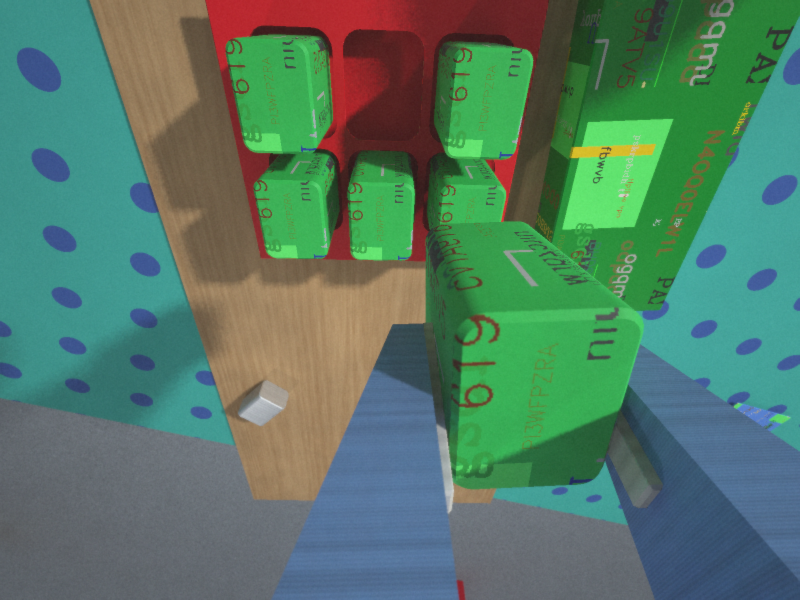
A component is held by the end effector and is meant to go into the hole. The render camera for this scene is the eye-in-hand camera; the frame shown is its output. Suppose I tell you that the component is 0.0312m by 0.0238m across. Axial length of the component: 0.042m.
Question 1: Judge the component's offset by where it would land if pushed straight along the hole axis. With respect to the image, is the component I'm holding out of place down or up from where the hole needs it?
down

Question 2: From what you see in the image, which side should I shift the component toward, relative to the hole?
The left

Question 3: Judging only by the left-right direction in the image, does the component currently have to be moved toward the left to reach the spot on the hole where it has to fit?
Yes

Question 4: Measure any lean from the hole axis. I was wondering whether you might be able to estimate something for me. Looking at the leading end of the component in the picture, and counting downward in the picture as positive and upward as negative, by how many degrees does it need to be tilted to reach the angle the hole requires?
-10°

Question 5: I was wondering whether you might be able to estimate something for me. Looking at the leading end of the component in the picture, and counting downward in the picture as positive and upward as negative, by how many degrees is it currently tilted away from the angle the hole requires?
+10°

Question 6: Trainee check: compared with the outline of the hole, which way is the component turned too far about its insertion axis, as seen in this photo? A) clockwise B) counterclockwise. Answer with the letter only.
B

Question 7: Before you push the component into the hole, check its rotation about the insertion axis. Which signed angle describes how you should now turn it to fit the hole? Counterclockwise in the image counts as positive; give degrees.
-3°
